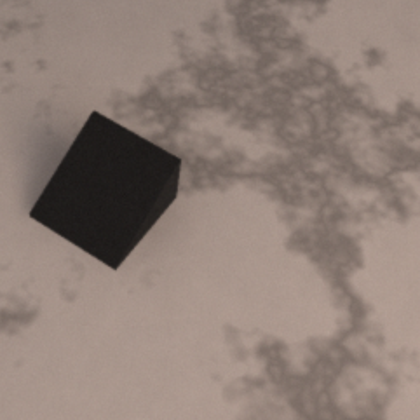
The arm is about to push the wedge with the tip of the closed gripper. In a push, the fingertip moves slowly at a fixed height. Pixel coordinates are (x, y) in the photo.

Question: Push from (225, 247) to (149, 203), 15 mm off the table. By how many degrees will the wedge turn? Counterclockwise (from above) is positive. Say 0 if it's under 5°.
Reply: 0
